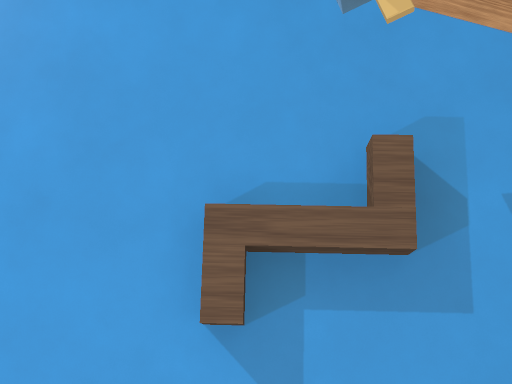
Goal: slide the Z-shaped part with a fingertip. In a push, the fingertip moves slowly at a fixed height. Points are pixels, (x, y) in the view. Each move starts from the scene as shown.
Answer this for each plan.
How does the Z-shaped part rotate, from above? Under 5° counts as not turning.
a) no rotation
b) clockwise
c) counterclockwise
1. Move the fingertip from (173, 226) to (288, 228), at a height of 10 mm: a
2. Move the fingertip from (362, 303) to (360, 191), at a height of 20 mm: c
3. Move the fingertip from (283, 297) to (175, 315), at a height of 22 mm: b
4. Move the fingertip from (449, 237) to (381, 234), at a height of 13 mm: a
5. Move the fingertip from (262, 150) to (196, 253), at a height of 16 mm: c
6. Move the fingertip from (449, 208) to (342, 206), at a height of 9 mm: c
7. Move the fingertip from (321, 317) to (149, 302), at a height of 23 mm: b
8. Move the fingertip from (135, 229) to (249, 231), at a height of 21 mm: a
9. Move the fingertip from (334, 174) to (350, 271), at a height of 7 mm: b
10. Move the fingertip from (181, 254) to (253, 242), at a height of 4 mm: a
